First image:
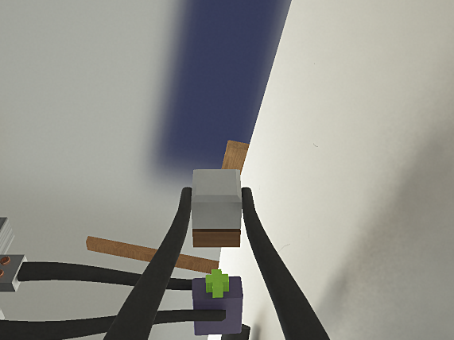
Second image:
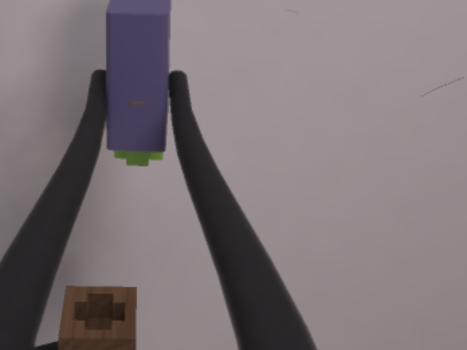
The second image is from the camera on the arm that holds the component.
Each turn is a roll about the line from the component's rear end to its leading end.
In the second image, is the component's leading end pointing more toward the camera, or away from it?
Away

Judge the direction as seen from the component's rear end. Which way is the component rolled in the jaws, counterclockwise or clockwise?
Clockwise
